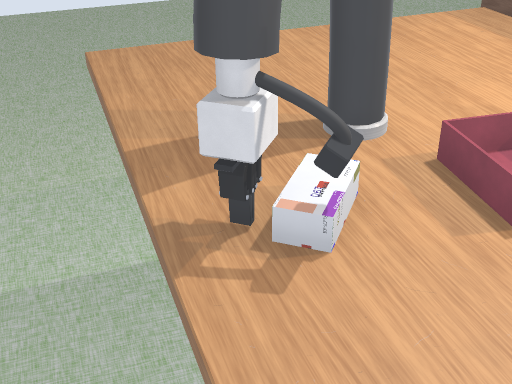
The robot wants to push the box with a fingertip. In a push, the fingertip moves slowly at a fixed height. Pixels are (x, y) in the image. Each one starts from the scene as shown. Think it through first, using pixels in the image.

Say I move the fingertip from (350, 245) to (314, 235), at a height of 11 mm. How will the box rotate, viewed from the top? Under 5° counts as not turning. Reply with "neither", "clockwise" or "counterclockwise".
Center of mass: (318, 199)
Looking along the push, its line passes 52 mm left of the center of mass.
Pushing on the left turns it clockwise.
Answer: clockwise

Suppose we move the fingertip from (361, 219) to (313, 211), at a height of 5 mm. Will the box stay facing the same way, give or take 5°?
Center of mass: (318, 199)
The line of the push goes through the center of mass.
That leaves almost no lever to turn it.
Answer: Yes.

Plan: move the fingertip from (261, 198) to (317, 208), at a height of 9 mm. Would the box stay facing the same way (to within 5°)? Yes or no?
Center of mass: (318, 199)
The line of the push goes through the center of mass.
That leaves almost no lever to turn it.
Answer: Yes

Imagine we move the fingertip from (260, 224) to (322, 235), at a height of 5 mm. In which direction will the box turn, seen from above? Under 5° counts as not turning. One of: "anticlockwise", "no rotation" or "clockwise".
Center of mass: (318, 199)
Looking along the push, its line passes 44 mm right of the center of mass.
Pushing on the right turns it counterclockwise.
Answer: anticlockwise

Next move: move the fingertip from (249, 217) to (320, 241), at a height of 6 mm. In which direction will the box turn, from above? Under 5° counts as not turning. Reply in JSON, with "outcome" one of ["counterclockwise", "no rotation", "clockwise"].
Center of mass: (318, 199)
Looking along the push, its line passes 50 mm right of the center of mass.
Pushing on the right turns it counterclockwise.
Answer: {"outcome": "counterclockwise"}

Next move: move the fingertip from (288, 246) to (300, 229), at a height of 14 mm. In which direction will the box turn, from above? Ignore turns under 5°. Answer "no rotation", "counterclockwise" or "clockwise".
Center of mass: (318, 199)
Looking along the push, its line passes 1 mm right of the center of mass.
That leaves almost no lever to turn it.
Answer: no rotation
